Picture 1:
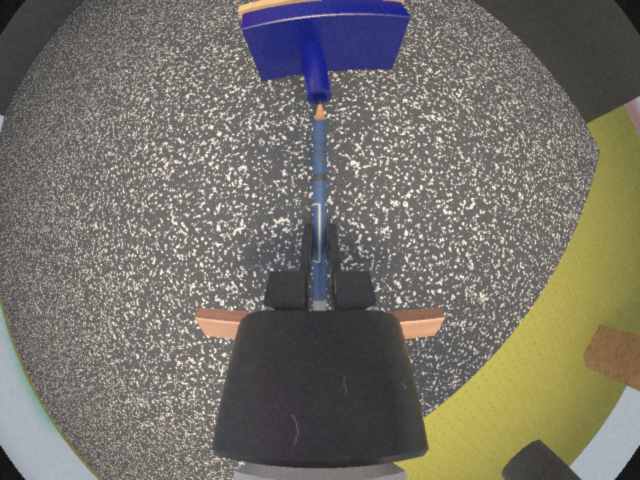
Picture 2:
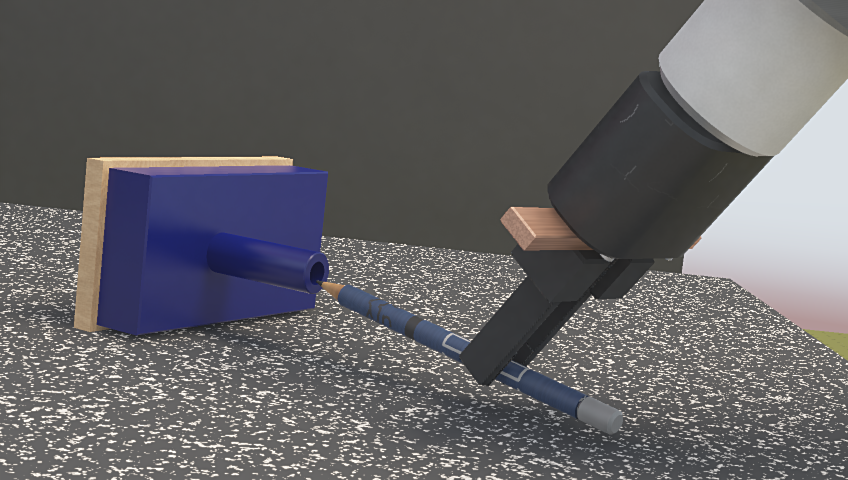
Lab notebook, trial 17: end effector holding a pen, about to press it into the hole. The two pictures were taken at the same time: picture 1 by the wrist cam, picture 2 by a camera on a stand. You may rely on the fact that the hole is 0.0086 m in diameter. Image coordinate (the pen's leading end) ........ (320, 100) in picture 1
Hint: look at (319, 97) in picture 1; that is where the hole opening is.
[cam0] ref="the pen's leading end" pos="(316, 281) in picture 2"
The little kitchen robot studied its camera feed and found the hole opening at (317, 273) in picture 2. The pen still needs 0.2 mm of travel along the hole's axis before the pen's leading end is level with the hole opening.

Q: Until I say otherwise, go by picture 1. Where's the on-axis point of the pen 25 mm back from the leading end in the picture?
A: (320, 138)
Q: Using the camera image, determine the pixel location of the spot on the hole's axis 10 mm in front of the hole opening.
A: (321, 110)
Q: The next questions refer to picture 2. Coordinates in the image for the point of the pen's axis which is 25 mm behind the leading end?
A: (366, 305)
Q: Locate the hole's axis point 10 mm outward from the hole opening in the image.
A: (339, 278)
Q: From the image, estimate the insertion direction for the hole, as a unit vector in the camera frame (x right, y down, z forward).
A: [-0.84, -0.16, 0.53]
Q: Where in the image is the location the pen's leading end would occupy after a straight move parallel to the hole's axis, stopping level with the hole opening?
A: (316, 281)
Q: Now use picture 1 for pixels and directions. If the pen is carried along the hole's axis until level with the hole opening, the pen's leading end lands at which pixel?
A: (319, 99)
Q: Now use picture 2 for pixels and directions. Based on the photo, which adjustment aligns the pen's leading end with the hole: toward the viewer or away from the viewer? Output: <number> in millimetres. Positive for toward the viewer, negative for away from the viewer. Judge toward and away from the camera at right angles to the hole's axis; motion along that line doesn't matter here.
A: 0.6
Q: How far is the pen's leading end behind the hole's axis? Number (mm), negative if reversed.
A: 0.6
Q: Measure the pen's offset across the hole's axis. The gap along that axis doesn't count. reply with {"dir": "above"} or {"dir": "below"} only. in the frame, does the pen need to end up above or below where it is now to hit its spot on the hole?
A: {"dir": "above"}
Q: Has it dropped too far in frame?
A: Yes
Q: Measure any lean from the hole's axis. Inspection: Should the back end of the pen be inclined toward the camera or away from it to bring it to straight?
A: The back end should be inclined 5.6° away from the camera.
